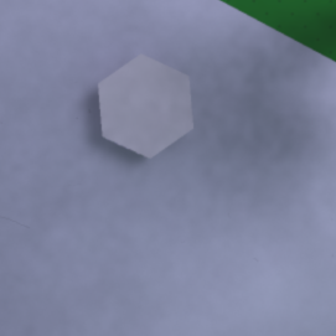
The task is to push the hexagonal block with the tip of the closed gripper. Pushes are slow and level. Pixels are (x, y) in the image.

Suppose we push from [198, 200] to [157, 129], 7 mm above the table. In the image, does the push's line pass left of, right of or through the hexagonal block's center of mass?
Through it

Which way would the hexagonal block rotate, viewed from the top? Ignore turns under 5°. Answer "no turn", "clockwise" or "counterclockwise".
no turn
